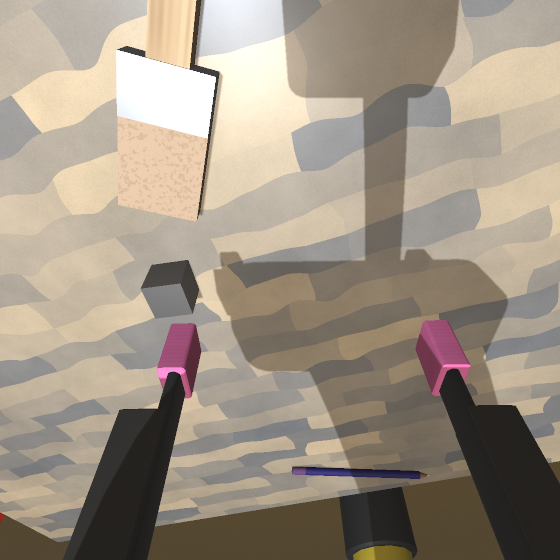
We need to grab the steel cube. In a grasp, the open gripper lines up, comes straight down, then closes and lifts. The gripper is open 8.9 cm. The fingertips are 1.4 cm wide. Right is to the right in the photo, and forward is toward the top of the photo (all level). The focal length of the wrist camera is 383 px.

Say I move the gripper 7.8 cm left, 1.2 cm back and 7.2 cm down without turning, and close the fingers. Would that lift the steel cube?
No.
